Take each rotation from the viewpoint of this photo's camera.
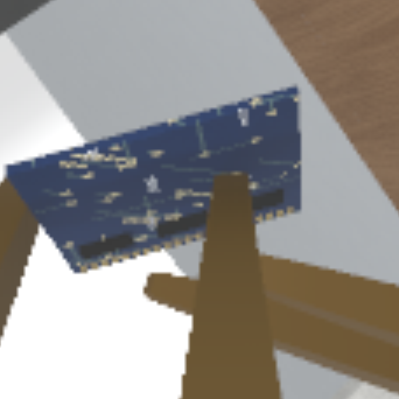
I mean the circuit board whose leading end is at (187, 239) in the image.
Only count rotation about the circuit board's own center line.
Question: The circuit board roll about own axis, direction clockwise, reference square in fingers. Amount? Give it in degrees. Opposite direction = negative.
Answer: -18
